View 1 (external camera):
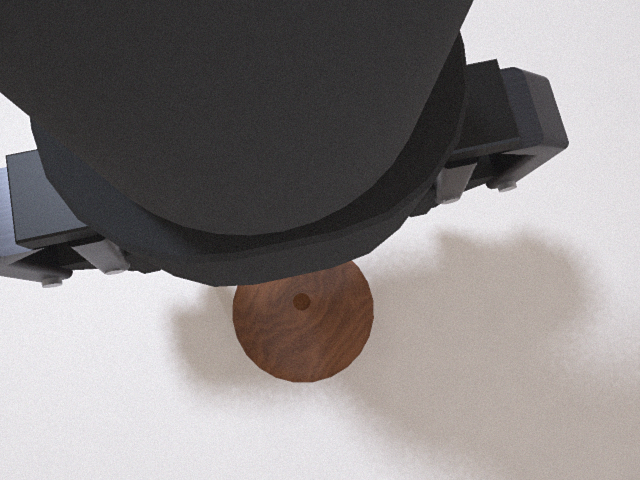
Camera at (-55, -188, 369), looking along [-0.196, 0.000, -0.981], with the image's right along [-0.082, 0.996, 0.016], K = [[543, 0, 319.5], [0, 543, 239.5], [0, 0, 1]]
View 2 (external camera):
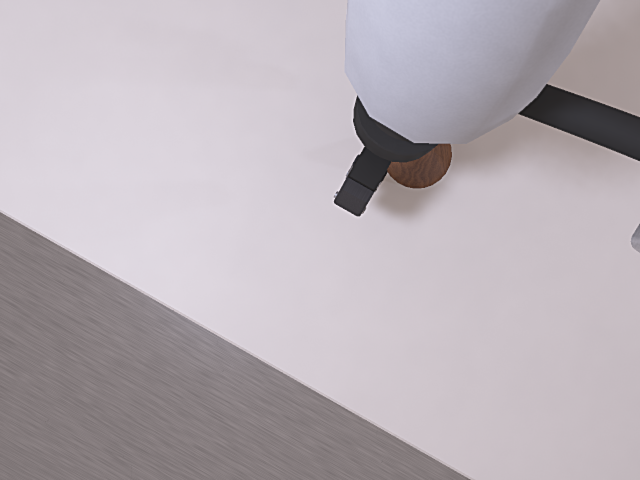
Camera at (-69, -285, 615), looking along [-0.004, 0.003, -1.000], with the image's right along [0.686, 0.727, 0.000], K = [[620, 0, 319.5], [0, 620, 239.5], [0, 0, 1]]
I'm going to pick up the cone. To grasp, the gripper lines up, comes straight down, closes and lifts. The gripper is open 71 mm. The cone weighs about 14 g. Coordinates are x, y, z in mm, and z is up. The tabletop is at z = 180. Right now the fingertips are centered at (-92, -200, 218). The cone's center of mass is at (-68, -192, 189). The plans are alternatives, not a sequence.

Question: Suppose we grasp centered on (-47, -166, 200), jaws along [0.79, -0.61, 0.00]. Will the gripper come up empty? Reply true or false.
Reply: true

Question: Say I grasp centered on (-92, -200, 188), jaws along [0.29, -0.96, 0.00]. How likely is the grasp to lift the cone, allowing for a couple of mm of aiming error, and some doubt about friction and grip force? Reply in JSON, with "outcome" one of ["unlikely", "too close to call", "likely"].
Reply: {"outcome": "unlikely"}

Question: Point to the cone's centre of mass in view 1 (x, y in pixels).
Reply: (302, 307)
